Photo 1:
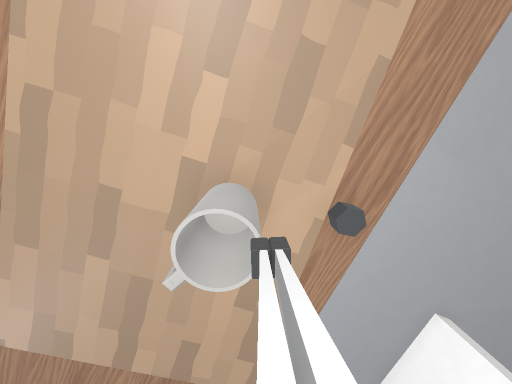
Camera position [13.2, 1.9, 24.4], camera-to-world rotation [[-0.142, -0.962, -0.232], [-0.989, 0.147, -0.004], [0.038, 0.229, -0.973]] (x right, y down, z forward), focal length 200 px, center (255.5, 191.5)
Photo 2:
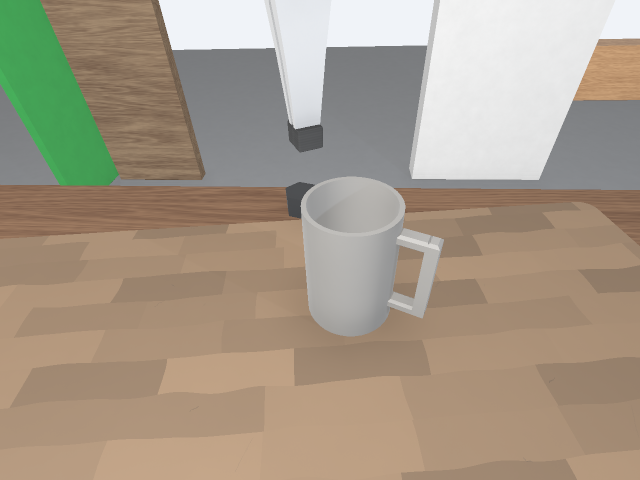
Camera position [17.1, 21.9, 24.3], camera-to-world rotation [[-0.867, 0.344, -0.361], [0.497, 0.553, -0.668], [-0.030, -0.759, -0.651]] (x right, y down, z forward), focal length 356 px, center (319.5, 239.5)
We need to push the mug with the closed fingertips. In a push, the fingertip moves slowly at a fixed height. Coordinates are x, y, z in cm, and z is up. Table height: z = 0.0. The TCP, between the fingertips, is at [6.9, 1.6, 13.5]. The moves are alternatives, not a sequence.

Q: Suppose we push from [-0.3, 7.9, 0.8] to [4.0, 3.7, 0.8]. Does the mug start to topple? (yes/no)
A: no

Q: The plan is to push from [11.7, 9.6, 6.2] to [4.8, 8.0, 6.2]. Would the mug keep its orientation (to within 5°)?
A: No.

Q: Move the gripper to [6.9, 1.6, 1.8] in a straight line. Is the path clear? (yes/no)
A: no
